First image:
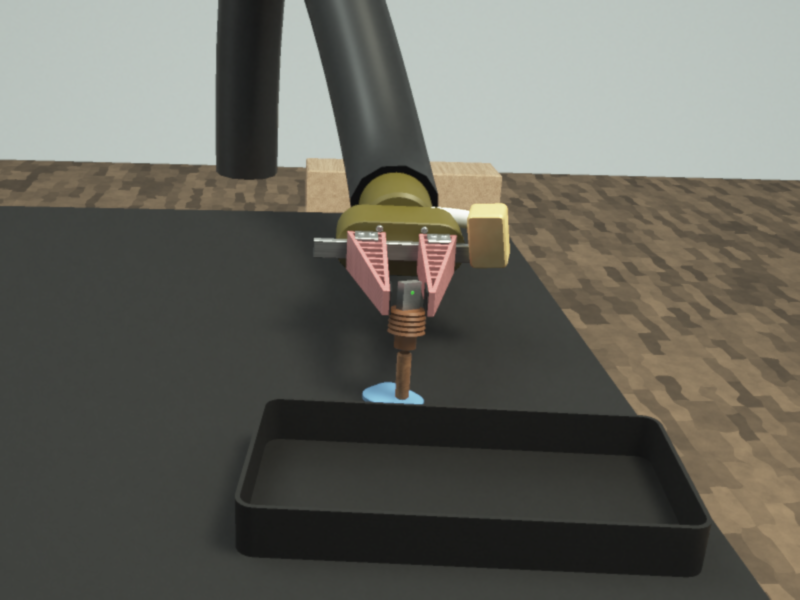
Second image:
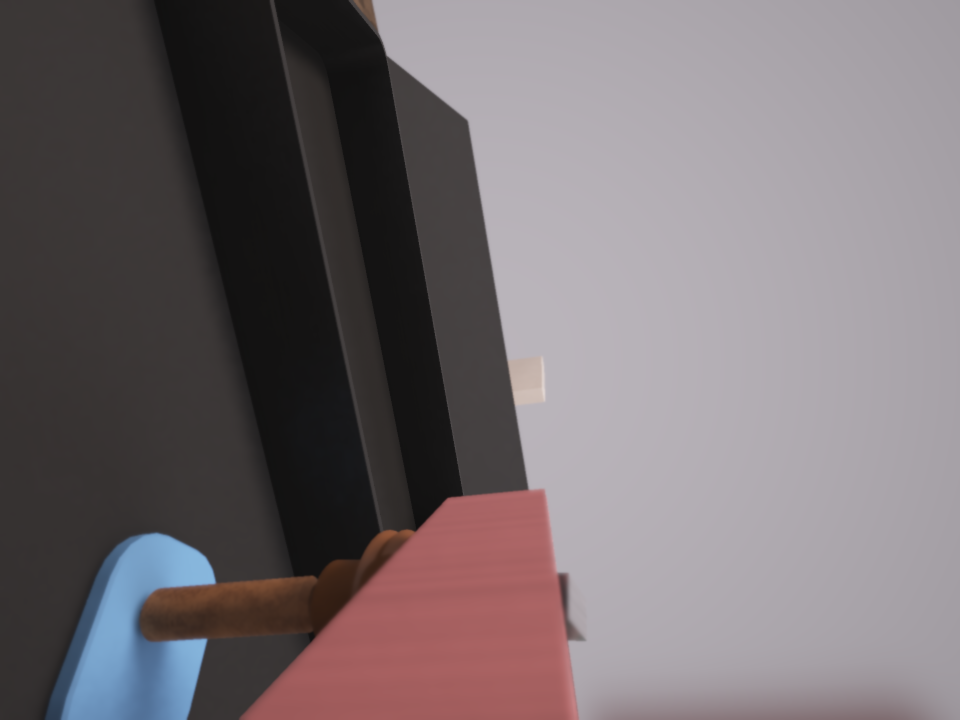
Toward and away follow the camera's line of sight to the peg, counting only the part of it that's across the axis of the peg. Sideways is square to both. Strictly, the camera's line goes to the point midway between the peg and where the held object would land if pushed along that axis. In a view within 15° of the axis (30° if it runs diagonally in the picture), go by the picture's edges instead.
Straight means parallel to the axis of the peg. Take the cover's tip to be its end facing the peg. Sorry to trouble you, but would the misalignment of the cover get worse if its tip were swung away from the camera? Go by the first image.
No

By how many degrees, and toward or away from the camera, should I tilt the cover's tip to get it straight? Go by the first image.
10 degrees, away from the camera.

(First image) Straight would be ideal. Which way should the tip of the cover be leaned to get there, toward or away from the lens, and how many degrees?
Away from the lens, 10°
